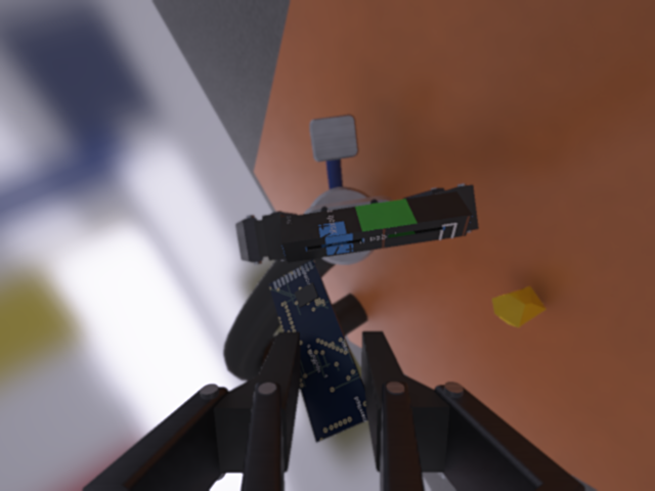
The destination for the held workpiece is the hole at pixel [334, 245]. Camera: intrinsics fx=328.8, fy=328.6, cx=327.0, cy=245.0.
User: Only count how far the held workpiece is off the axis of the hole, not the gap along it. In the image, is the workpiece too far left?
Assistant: Yes

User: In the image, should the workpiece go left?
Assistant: No

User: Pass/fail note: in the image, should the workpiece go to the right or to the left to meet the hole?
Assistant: To the right

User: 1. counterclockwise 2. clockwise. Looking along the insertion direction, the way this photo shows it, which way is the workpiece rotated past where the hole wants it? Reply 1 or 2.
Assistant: 1

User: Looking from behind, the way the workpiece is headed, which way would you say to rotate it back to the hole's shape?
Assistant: Clockwise.

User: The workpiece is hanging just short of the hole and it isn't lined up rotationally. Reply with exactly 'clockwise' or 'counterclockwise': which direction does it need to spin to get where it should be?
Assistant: clockwise

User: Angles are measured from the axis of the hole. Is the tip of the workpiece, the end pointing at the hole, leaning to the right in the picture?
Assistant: No

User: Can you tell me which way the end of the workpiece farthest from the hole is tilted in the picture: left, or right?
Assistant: Right

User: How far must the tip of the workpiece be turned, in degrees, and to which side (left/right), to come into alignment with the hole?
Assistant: 13 degrees, right

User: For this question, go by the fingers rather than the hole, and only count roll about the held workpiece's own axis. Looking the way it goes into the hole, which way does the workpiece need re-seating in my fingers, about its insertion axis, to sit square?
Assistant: Clockwise

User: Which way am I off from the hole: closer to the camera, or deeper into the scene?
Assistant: Deeper into the scene.

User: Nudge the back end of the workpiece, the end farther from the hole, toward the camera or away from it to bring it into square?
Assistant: Toward the camera

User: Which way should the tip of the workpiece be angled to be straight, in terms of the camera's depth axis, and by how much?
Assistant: Away from the camera, 13°

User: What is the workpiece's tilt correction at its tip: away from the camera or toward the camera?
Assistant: The tip needs 13° away from the camera.
